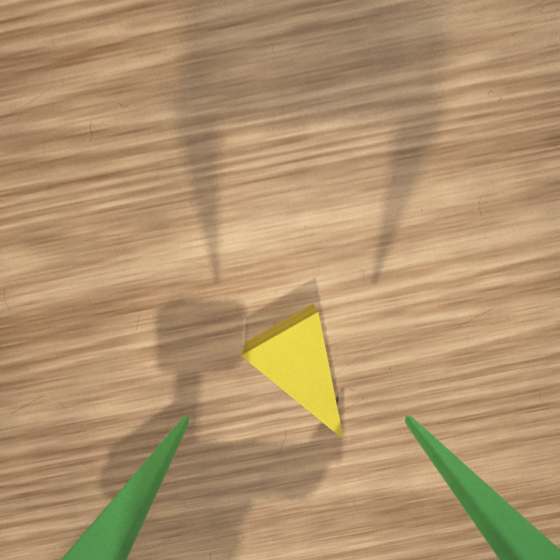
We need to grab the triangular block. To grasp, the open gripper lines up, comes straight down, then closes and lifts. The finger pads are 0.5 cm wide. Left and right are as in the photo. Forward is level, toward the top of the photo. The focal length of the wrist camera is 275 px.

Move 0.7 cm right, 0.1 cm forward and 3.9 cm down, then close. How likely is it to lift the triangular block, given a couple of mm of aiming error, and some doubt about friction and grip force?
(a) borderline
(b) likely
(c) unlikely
a
